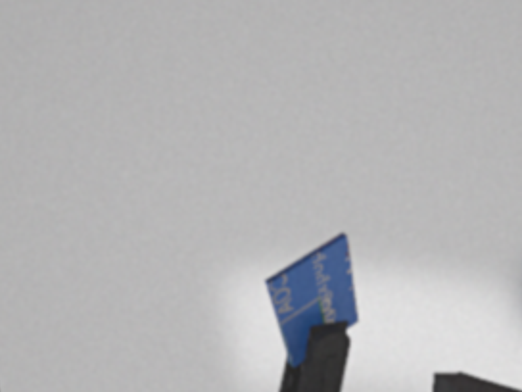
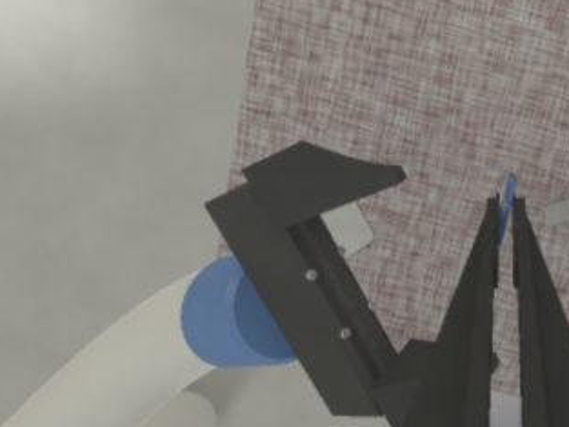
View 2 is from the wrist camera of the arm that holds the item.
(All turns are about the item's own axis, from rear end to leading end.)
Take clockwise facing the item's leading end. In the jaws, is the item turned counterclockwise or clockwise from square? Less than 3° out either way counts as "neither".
counterclockwise
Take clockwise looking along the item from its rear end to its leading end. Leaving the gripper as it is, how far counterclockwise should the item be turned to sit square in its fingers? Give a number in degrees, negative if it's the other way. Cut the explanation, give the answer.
13
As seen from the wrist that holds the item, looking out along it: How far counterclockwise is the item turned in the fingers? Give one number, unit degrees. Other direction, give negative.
-13
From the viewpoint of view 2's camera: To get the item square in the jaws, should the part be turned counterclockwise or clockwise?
counterclockwise
